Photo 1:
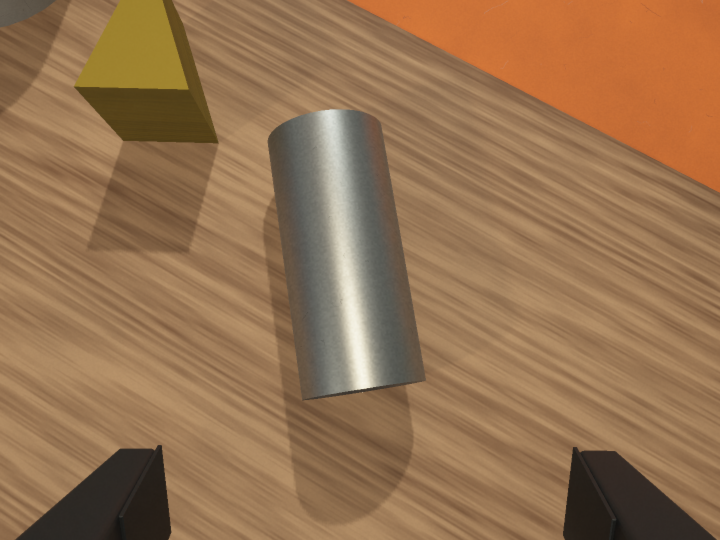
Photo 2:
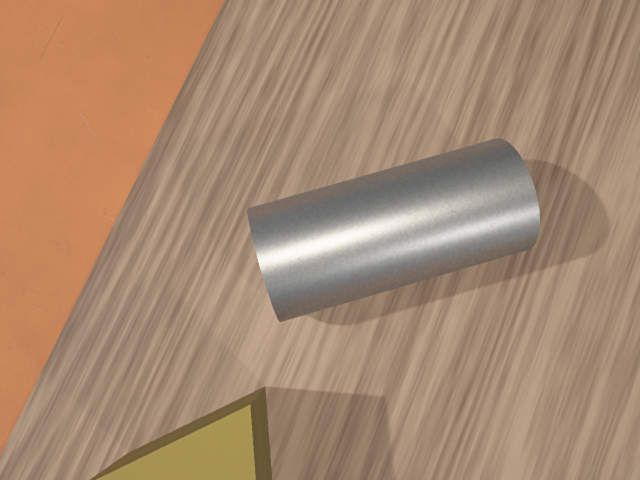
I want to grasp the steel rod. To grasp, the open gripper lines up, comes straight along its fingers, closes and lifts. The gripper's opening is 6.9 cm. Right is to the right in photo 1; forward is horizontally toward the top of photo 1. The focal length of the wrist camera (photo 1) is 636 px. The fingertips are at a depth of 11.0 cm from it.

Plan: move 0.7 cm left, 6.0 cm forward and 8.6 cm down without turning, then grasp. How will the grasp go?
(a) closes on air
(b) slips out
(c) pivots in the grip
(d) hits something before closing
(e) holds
b

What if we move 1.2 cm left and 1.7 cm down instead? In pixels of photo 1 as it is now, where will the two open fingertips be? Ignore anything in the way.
[131, 478] and [479, 480]

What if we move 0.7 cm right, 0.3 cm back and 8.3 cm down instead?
[276, 466] and [507, 467]
